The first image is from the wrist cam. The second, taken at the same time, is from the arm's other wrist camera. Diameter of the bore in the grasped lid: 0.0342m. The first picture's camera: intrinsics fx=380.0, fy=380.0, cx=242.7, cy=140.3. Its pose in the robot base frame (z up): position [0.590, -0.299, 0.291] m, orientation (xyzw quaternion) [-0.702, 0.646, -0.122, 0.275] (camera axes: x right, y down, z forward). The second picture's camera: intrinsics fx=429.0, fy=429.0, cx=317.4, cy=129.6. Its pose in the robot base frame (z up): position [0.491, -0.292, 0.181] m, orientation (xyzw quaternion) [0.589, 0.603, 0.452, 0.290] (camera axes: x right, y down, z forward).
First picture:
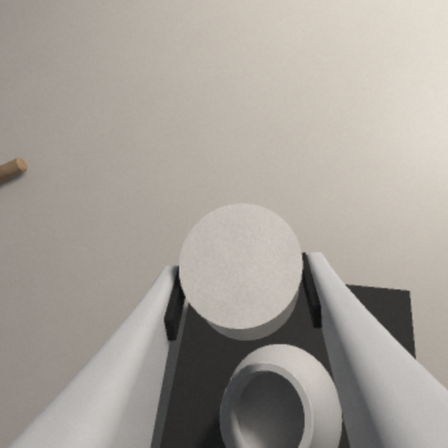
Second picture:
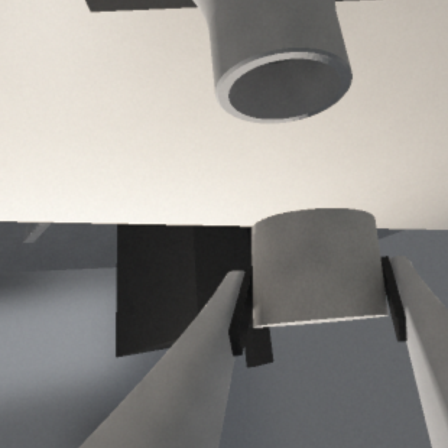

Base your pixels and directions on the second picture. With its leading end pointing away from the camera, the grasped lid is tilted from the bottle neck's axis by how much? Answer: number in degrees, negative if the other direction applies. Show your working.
If it were straight, the grasped lid would be seen about 77° from end-on
It's seen about 77° from end-on
Its back end leans 77 - 77 = 0°
=> 0

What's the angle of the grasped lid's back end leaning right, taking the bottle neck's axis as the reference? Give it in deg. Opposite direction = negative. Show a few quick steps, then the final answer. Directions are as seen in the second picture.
Leading end at (313, 224)
20 mm back along its center line: (319, 294)
If it were straight, that would be at (326, 292)
The difference has a component of 7.4 px left
At about 3.51 px/mm, that's 7.4 / 3.51 = 2.1 mm
Its back end leans asin(2.1 / 20) = 6° that way, so its leading end points right
=> -6

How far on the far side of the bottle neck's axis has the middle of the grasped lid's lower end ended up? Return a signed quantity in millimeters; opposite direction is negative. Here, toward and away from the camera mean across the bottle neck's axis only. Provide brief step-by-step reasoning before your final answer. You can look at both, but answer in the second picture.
Leading end at (313, 224), bottle neck at (285, 92)
Gap along the axis ≈ 23.8 mm
Pushed straight on, it lands at (300, 153)
Its miss has a component of 61.1 px away from the camera
Scale that way ≈ 1.53 px/mm
Offset = 61.1 / 1.53 = 39.9 mm
=> 39.9
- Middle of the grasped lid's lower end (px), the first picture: (246, 282)
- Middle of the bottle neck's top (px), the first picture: (265, 415)
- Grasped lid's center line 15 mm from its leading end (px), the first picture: (243, 271)
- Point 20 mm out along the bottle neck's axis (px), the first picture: (256, 419)
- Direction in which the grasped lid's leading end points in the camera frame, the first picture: [0.08, 0.55, 0.83]
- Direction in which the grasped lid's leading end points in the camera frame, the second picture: [-0.08, -0.90, 0.43]
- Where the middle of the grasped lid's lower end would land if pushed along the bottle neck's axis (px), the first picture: (256, 296)

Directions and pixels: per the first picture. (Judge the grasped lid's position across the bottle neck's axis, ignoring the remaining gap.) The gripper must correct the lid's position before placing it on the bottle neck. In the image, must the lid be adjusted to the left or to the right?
To the right

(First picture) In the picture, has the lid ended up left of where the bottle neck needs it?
Yes
